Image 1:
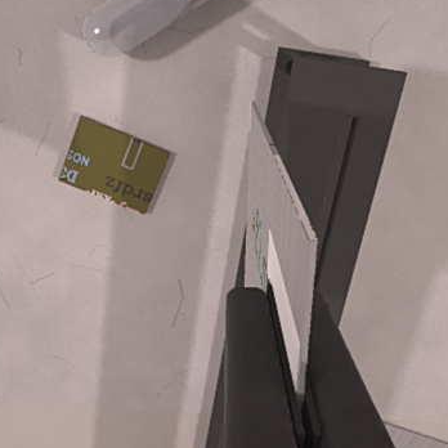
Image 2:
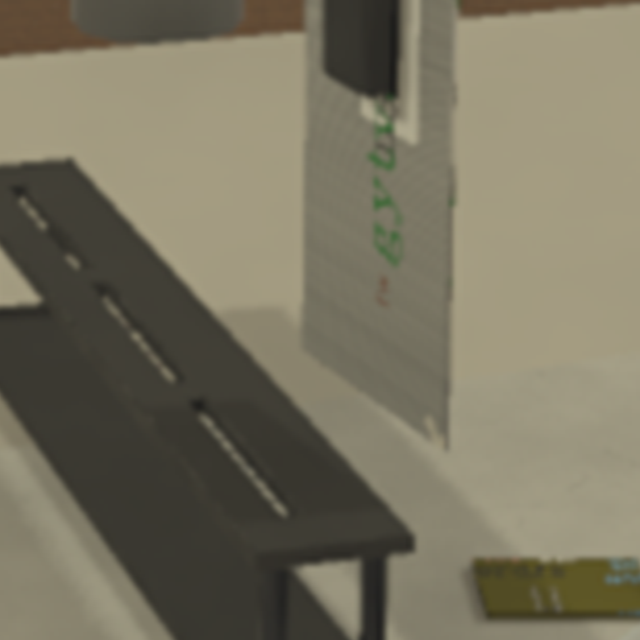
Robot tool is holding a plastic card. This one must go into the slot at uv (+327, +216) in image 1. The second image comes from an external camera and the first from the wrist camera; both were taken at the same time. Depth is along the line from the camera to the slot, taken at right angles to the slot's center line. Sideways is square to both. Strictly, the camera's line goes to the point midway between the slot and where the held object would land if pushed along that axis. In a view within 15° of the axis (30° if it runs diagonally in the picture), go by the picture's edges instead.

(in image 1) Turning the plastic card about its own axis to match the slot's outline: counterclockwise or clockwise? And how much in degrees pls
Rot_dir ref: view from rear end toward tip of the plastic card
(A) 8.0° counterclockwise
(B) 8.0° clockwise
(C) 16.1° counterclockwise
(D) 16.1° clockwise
B
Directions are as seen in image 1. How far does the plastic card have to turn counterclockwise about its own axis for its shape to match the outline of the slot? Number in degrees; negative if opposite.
-8.0
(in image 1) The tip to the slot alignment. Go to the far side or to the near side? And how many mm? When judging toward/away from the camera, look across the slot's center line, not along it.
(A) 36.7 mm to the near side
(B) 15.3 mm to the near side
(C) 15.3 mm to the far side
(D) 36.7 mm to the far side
C
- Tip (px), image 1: (248, 205)
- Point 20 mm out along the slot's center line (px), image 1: (343, 245)
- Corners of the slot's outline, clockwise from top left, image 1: (345, 116), (356, 118), (311, 304), (301, 302)
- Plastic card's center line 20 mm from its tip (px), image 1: (254, 235)
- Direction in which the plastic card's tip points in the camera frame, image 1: [0.01, -0.37, 0.93]
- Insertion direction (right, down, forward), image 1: [0.00, -0.37, 0.93]
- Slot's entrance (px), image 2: (243, 453)
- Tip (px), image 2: (372, 398)
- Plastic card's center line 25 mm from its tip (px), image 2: (374, 269)
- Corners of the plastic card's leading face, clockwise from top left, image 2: (305, 352), (309, 351), (444, 448), (440, 449)
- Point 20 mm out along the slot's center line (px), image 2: (243, 350)
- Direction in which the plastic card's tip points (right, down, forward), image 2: [0.01, 0.98, 0.21]
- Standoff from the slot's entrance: 9.3 mm
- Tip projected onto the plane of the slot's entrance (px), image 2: (371, 446)
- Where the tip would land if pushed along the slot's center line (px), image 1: (246, 194)
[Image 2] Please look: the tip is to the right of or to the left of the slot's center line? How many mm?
23.4 mm right
